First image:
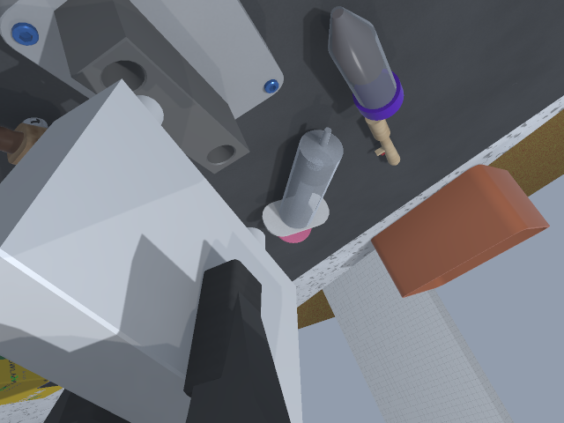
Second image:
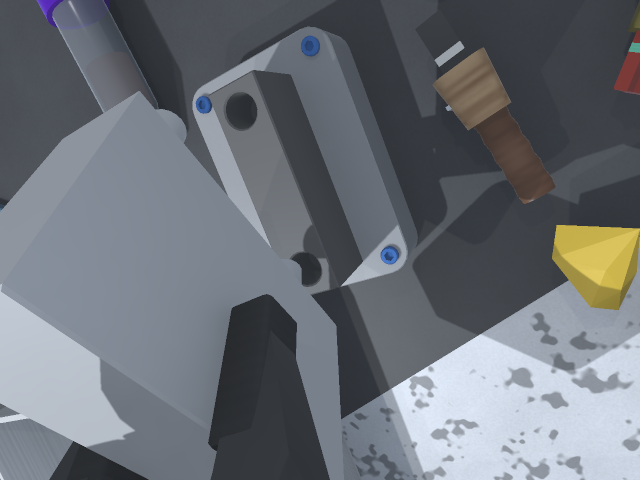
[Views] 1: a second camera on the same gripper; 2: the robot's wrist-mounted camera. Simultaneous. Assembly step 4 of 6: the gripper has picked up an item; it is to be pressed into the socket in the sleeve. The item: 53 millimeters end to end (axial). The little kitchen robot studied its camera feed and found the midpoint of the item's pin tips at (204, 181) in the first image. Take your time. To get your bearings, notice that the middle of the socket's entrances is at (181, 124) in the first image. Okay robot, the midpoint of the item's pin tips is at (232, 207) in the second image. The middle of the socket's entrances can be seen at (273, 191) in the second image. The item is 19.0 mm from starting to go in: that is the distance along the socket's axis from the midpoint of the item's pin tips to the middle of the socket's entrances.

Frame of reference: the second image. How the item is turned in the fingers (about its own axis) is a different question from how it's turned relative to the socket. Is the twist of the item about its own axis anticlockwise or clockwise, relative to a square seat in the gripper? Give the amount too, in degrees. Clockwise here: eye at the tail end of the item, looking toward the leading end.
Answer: 0 degrees

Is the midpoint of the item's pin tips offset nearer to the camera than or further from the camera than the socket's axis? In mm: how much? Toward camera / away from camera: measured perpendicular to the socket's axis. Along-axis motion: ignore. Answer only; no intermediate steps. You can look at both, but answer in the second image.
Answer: 0.1 mm further

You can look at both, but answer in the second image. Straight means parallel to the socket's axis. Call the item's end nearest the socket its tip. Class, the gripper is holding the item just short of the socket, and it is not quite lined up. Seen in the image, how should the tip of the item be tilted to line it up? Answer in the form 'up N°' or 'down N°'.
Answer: down 30°

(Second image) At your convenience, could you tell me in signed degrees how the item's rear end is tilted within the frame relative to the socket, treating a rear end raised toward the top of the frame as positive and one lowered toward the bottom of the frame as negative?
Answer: -30°

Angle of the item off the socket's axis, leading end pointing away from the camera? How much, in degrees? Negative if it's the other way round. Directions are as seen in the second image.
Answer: 11

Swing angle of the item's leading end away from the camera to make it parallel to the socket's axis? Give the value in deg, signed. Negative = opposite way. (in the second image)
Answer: -11

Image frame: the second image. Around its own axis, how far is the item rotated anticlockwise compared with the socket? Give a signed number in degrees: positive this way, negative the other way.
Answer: 1

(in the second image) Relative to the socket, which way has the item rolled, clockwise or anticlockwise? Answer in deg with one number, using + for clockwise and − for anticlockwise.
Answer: -1
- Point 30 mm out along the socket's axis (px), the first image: (219, 219)
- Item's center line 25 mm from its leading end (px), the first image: (187, 257)
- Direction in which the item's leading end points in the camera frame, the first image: [-0.01, -0.65, 0.76]
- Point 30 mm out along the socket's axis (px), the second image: (202, 219)
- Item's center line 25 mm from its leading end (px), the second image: (213, 292)
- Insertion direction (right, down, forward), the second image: [0.37, -0.27, 0.89]
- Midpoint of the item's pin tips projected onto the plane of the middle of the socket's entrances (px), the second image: (273, 191)
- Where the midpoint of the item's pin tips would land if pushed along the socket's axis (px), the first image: (181, 124)

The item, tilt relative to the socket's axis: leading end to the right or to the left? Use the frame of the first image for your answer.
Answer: Right

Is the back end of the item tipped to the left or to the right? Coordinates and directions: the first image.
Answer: left
